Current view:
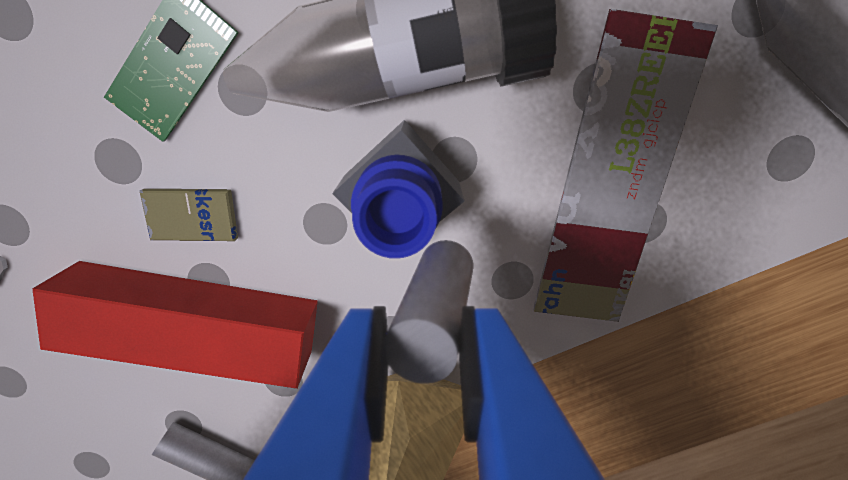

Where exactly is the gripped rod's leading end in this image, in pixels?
[446, 264]
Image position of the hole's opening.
[394, 219]
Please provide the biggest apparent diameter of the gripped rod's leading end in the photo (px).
53 px
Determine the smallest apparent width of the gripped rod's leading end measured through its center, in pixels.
48 px
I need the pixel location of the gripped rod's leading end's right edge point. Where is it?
[473, 267]
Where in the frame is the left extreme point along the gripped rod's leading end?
[420, 262]
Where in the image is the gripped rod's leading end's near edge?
[447, 240]
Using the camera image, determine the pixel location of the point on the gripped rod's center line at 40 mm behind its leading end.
[419, 352]
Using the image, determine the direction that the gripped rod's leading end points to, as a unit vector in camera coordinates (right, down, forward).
[0.17, -0.36, 0.92]
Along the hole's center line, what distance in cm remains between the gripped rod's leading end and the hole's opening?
0.14 cm
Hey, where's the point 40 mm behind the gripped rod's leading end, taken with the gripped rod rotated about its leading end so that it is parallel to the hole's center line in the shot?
[456, 354]
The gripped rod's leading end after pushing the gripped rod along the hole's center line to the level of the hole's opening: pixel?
[446, 262]
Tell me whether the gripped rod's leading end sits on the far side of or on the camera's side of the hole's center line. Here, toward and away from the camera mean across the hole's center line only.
far side
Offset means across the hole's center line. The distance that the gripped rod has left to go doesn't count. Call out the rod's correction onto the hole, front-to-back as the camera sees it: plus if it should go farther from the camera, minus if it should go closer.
-11.9 mm
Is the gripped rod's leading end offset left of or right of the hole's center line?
right
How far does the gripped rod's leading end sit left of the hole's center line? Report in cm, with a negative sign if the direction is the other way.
-1.40
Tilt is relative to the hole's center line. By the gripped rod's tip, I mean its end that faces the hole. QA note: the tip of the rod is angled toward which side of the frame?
Right
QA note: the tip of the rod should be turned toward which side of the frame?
Left
